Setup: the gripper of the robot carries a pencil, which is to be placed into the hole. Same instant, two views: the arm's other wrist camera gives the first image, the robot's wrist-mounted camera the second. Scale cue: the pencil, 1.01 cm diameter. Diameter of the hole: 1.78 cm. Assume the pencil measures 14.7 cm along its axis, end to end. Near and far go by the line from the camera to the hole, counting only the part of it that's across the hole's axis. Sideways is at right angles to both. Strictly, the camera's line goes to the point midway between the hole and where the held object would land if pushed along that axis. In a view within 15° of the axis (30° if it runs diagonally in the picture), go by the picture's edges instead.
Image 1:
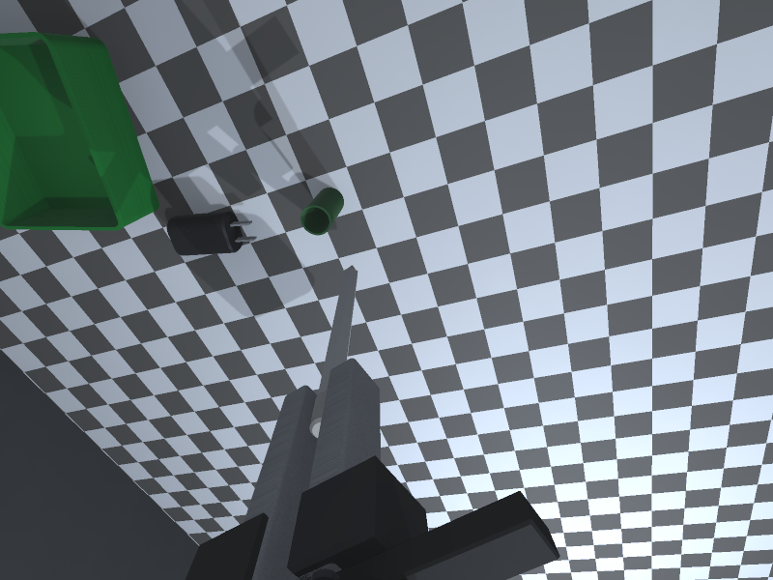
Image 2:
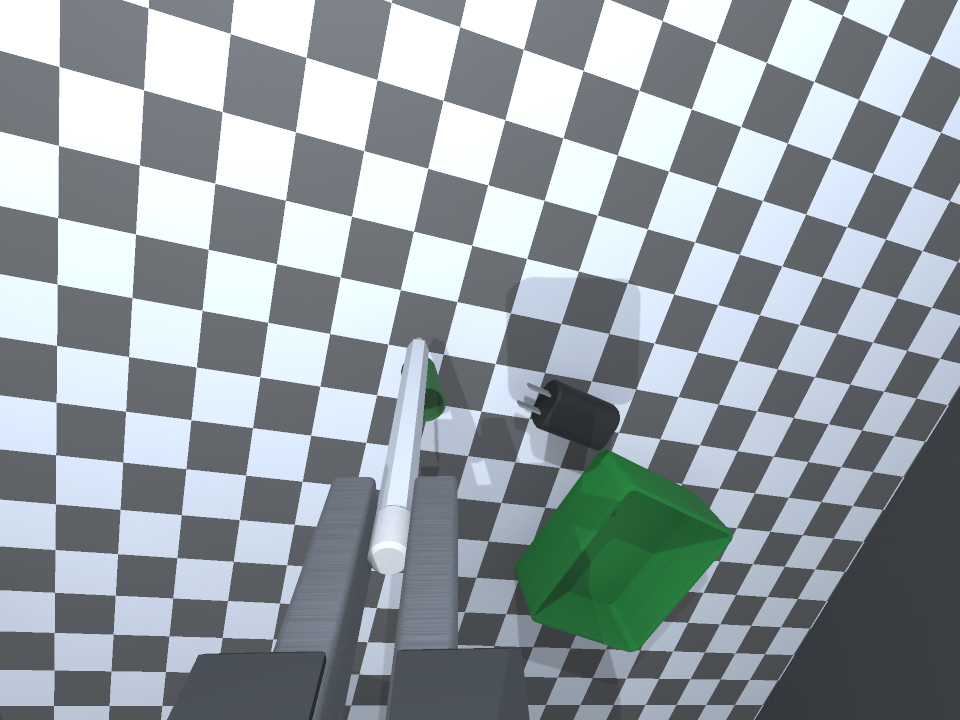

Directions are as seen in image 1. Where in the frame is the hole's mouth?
(315, 220)
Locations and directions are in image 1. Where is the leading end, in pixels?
(352, 265)
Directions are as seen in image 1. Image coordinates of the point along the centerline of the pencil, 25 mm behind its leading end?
(349, 280)
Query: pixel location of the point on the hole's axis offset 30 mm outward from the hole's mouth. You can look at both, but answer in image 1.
(302, 238)
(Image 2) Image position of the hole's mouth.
(426, 404)
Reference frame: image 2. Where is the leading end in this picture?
(419, 337)
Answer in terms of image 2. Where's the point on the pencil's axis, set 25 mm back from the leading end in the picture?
(416, 357)
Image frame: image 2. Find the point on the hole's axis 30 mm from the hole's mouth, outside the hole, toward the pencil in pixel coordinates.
(433, 433)
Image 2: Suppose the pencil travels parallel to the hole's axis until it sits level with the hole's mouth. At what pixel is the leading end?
(419, 335)
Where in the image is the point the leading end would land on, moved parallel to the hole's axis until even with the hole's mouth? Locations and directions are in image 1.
(353, 263)
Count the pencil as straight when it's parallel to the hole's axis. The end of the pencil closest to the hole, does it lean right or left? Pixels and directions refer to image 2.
It leans right.
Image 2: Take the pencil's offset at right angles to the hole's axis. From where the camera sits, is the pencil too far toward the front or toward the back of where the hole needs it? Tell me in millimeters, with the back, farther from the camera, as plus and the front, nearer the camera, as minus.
-37.8 mm
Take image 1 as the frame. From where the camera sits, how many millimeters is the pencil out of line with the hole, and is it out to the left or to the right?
35.2 mm, to the right
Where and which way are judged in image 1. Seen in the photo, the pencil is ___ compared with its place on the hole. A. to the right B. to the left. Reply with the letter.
A
